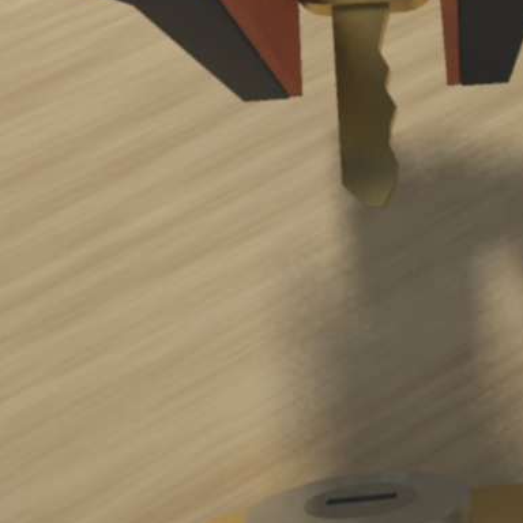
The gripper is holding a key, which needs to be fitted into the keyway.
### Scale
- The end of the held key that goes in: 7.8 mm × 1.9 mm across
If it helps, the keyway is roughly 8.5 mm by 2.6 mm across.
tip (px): (374, 207)
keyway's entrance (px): (362, 499)
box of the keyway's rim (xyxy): [325, 492, 396, 505]
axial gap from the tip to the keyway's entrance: 36.5 mm
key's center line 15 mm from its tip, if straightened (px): (369, 95)
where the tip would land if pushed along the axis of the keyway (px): (389, 495)
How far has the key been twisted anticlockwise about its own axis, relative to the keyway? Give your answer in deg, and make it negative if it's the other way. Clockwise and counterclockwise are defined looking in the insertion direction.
-8.2
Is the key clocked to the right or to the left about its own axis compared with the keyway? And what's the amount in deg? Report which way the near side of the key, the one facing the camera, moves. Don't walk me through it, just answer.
8.2° left
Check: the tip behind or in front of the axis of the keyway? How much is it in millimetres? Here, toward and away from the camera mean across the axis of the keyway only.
0.4 mm behind
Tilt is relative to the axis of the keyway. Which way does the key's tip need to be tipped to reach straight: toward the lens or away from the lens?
Toward the lens, by 9.2°.
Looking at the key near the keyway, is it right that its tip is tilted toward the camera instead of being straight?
No
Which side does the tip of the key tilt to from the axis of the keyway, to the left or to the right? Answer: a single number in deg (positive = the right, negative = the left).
0.4
